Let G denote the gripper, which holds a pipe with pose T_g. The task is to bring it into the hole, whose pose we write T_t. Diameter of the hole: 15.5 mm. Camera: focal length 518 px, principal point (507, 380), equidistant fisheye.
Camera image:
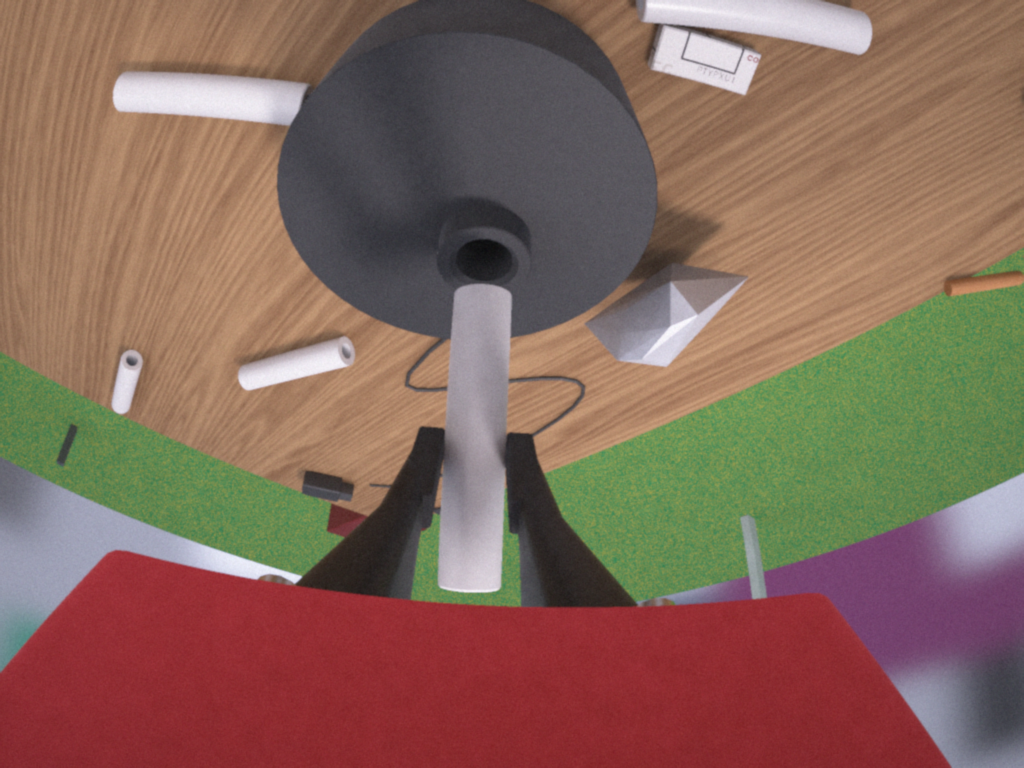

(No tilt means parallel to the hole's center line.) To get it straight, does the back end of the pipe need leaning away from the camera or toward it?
Toward the camera
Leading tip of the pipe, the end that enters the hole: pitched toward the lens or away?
Toward the lens
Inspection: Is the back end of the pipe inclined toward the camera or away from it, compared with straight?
The back end is inclined 21° away from the camera.
